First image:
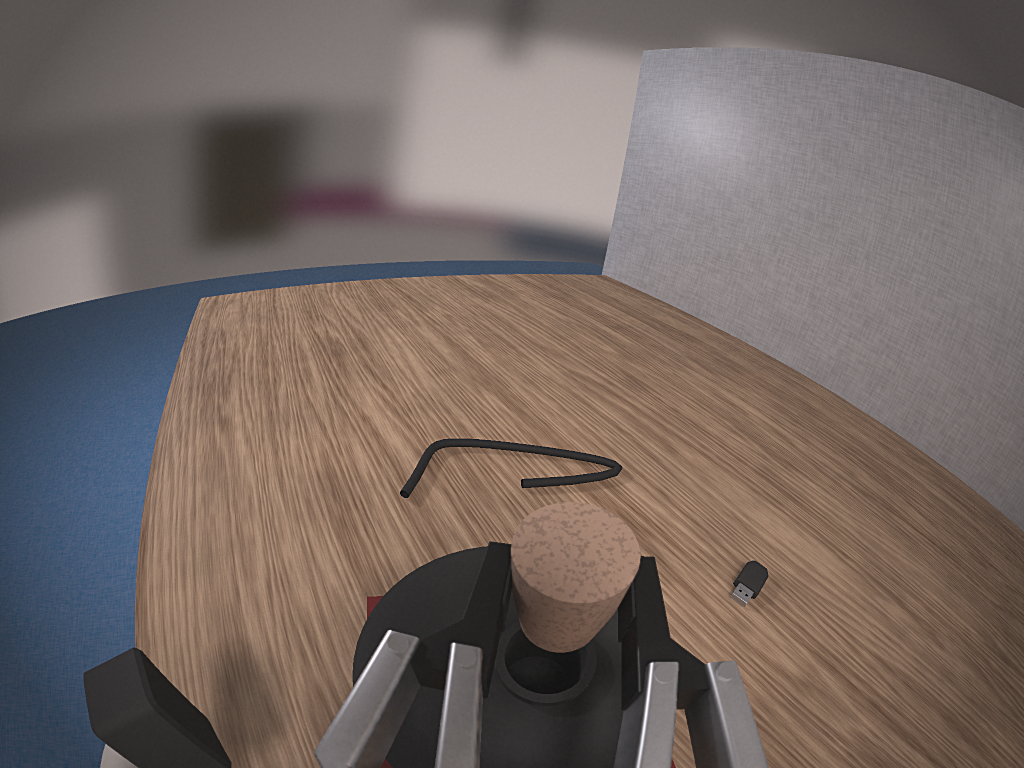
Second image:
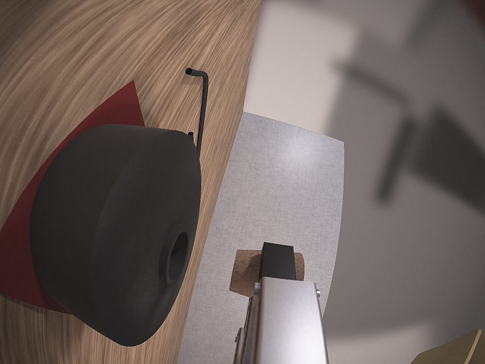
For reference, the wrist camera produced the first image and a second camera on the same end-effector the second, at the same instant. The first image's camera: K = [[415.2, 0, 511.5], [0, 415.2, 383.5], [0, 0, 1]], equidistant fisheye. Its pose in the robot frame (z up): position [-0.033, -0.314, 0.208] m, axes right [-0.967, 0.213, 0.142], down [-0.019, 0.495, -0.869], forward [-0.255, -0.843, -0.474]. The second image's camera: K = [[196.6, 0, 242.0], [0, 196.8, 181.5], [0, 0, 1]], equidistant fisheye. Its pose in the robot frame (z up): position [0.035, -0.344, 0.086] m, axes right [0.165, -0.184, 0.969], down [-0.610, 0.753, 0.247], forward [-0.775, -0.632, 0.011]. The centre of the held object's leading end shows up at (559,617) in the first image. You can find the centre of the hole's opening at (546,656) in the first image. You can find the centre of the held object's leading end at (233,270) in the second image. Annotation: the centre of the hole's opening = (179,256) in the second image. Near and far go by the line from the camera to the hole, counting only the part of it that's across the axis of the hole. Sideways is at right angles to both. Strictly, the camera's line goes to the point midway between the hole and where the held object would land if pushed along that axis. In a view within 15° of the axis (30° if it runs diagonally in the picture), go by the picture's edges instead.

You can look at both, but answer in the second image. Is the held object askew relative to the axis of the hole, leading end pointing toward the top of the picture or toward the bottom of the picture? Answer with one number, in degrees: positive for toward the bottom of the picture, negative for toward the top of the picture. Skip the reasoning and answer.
1
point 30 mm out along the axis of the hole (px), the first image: (557,621)
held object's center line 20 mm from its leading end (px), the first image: (568,583)
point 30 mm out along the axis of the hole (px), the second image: (228,268)
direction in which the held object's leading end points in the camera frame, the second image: [-0.98, -0.17, 0.07]
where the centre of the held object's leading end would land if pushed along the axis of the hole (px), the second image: (179,256)
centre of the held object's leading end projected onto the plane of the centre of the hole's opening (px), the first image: (546,656)

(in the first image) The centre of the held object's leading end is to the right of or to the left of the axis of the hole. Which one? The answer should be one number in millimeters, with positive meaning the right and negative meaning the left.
0.2
